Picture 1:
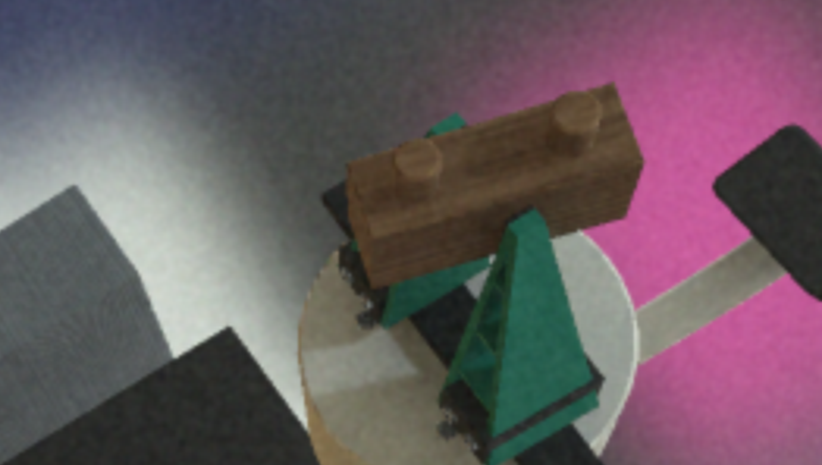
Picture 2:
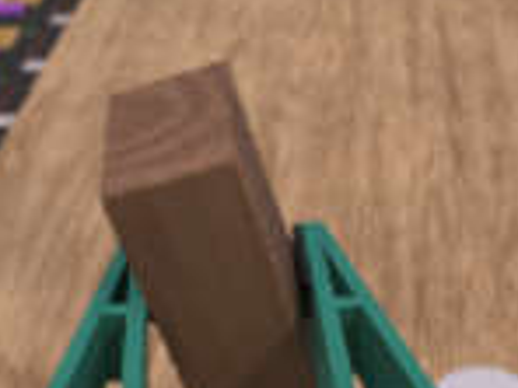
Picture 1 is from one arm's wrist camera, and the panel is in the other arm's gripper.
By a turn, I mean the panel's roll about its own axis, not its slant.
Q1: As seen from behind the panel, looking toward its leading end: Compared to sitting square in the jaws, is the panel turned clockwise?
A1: no

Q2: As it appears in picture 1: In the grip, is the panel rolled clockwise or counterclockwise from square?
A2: clockwise

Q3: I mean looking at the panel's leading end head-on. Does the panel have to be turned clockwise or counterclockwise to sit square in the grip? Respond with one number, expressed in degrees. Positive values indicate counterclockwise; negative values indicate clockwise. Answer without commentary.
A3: 17
